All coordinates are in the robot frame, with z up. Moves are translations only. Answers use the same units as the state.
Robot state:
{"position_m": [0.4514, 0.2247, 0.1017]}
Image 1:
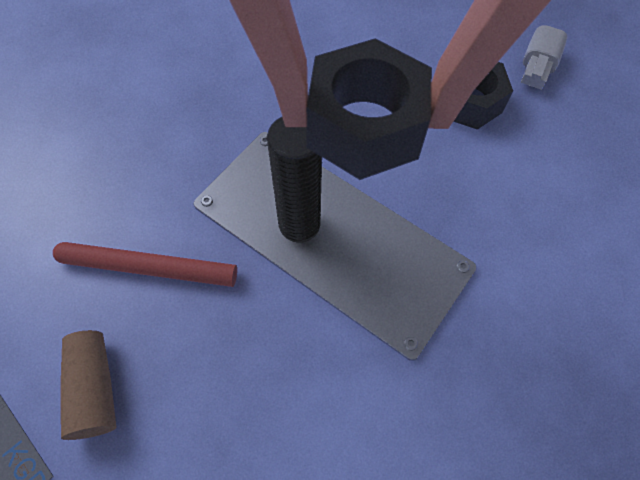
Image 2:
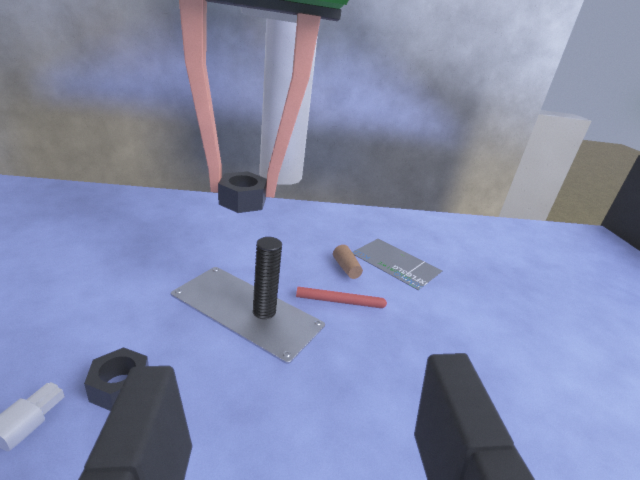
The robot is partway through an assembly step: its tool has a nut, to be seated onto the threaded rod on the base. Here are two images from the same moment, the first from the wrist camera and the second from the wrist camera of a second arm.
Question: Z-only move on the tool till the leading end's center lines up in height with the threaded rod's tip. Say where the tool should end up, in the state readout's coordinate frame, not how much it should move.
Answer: [0.4514, 0.2247, 0.0776]
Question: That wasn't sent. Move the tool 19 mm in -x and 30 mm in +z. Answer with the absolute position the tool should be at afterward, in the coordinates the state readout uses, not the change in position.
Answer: [0.4324, 0.2247, 0.1317]
